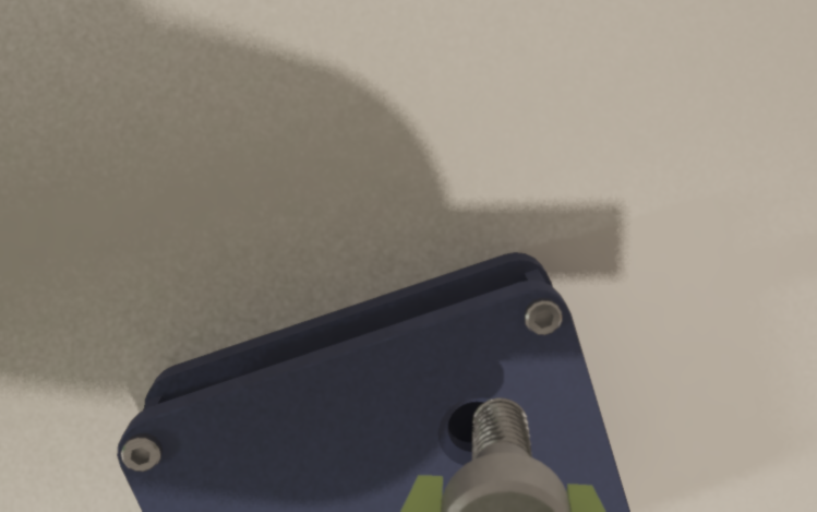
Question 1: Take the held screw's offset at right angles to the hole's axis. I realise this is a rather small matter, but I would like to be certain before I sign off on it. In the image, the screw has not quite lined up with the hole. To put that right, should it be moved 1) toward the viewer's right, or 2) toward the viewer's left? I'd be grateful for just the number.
2
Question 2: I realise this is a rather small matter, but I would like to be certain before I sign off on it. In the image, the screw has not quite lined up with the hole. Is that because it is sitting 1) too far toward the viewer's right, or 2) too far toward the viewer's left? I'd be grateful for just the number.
1
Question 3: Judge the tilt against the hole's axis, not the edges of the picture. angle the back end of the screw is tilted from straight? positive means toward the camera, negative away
+2.0°
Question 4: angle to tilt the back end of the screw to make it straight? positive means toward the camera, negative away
-2.0°
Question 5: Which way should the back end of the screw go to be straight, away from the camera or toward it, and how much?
Away from the camera, 2.0 degrees.
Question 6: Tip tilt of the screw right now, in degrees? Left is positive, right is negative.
-6.9°
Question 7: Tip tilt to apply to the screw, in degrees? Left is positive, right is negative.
+6.9°
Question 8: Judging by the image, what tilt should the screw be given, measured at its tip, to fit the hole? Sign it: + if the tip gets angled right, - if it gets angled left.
-6.9°
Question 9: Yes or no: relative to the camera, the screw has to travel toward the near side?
No
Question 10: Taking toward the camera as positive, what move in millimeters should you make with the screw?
-7.1 mm
